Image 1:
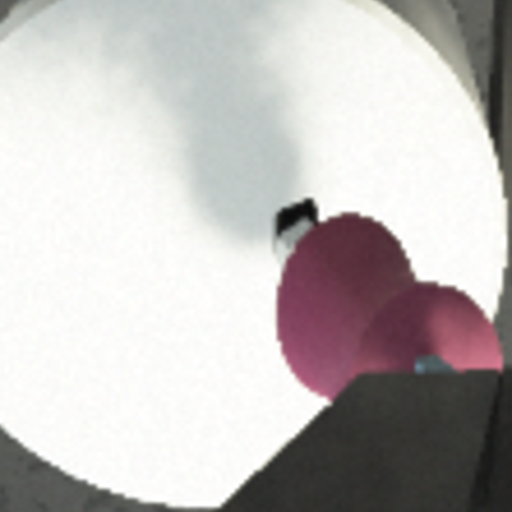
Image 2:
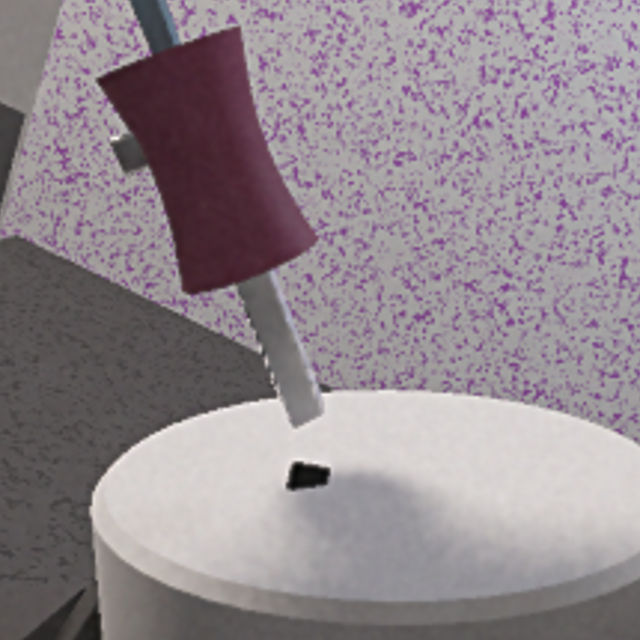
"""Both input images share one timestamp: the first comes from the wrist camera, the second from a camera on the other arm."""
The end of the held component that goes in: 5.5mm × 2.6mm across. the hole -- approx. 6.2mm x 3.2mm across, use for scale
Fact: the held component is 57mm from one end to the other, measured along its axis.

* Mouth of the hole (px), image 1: [296, 236]
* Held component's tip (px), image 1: [293, 255]
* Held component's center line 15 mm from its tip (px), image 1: [362, 323]
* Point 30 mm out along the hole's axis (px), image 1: [281, 385]
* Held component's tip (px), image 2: [308, 414]
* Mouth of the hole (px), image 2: [308, 475]
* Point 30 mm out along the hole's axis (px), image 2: [302, 57]
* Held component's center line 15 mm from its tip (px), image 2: [234, 221]
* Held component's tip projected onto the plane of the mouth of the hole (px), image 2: [309, 476]
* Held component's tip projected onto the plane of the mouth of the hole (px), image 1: [295, 234]
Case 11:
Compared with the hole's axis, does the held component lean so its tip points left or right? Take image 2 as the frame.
Right
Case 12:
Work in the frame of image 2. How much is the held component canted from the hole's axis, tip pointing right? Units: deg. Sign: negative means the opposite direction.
20
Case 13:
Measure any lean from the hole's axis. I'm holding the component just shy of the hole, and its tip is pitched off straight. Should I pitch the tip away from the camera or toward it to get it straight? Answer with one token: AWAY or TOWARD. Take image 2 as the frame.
AWAY
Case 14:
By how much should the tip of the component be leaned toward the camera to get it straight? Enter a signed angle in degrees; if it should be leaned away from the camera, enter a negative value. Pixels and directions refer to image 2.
-2°
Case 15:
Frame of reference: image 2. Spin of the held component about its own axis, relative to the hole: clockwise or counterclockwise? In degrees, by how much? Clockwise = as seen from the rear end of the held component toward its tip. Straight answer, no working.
3 degrees counterclockwise
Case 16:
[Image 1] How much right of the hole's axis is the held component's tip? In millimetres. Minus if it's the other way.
-0.1
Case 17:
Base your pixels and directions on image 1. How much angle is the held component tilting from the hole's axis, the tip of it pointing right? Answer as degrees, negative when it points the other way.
-20
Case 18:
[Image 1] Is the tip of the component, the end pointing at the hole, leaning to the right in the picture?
No
